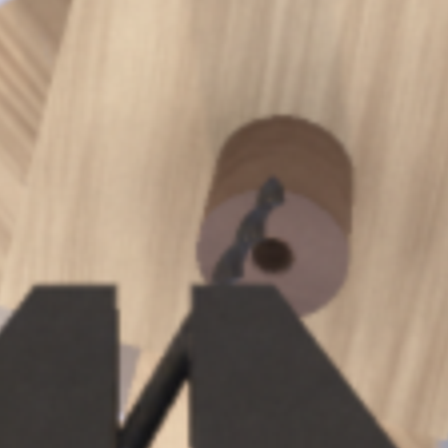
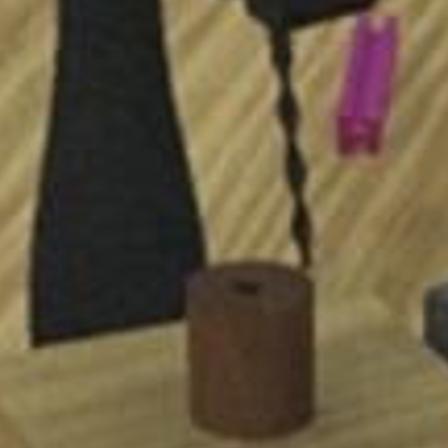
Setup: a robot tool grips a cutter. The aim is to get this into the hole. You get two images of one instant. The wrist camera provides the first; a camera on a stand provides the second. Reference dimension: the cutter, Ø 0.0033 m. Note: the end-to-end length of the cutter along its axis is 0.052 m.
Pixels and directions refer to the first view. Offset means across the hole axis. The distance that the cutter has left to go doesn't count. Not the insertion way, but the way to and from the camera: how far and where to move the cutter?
10 mm farther from the camera
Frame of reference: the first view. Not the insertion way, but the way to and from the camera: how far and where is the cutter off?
10 mm too close to the camera
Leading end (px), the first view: x=277, y=187
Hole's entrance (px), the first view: x=271, y=256
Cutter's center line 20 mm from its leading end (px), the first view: x=227, y=275
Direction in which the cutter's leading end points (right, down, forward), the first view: [0.33, -0.34, 0.88]
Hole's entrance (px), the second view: x=250, y=286
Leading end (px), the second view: x=306, y=267
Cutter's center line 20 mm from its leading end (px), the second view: x=290, y=127
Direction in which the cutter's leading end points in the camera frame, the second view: [0.11, 0.88, 0.46]
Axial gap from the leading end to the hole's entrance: 0.0 cm
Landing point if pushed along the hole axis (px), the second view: x=306, y=269
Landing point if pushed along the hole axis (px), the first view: x=277, y=186
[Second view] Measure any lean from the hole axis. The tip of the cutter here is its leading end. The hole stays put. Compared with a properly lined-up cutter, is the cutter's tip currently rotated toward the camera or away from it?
The tip is rotated 8.7° toward the camera.
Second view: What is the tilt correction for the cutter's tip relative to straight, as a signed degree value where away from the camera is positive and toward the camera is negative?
+8.7°
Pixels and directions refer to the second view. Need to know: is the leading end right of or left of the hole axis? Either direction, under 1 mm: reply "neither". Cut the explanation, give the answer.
Right
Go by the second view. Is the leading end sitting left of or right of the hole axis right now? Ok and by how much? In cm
0.8 cm right
